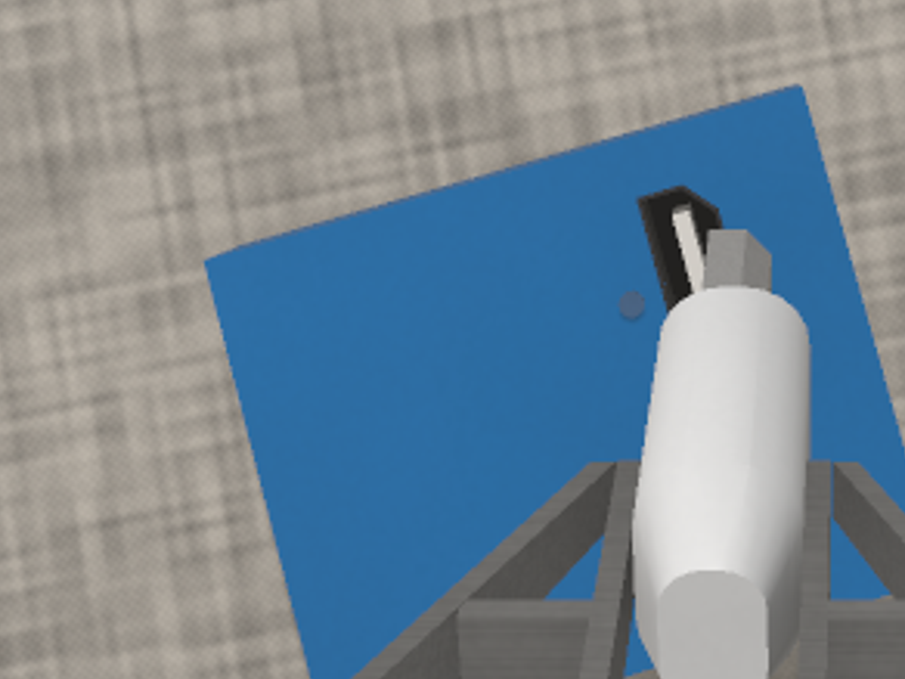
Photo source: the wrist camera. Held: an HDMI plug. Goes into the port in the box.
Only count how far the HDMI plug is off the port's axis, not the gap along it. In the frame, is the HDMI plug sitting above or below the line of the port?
Below
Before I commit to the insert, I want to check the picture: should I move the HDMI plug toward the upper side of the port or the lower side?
Move it toward the upper side in the picture.
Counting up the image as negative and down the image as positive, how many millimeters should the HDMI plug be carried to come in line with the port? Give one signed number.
-1.0 mm
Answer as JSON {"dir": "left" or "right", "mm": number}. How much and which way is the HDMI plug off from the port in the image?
{"dir": "right", "mm": 3.2}
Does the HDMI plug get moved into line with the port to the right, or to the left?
left
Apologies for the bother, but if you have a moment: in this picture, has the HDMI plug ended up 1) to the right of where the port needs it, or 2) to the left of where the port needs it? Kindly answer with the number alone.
1
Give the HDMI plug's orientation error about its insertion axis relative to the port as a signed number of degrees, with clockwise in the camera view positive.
15°
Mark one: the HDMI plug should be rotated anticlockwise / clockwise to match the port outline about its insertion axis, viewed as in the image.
anticlockwise
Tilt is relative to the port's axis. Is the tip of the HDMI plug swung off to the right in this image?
Yes.
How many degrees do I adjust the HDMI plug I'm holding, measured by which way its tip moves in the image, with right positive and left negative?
-3°
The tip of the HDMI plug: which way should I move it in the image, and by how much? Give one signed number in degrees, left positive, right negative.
3°
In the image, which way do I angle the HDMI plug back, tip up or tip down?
Tip down
